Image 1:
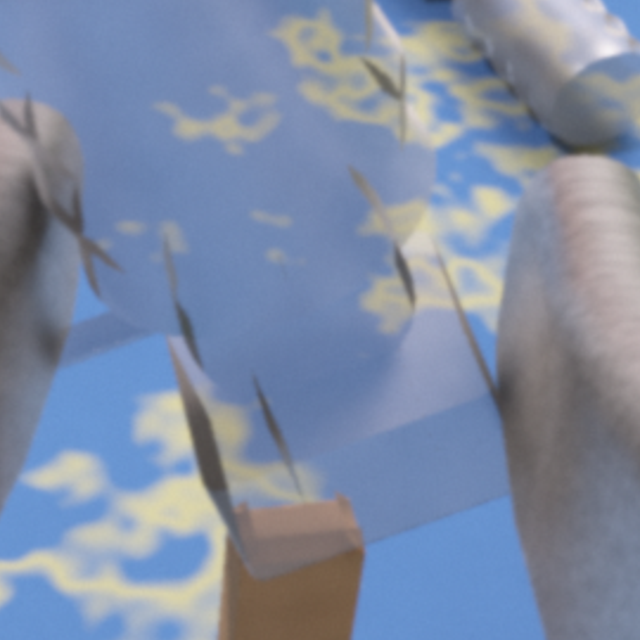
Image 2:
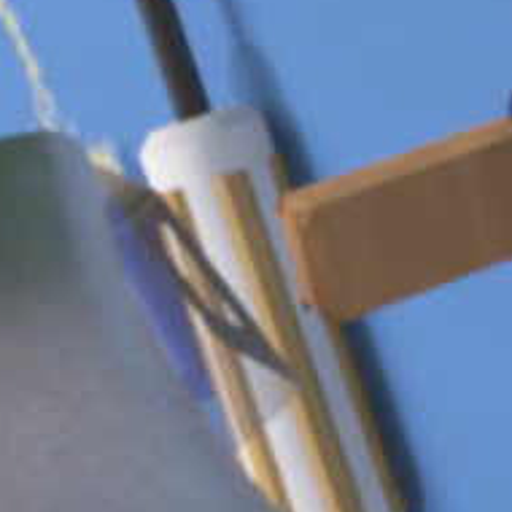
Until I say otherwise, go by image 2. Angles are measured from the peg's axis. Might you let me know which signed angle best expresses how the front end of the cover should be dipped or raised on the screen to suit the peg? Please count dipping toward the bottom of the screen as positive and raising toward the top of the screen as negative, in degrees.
+20.5°
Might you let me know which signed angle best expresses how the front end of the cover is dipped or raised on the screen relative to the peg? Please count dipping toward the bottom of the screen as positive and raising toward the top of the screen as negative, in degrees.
-20.5°
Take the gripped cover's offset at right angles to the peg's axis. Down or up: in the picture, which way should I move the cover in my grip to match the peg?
down
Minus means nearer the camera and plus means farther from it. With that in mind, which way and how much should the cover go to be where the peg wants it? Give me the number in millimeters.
+3 mm
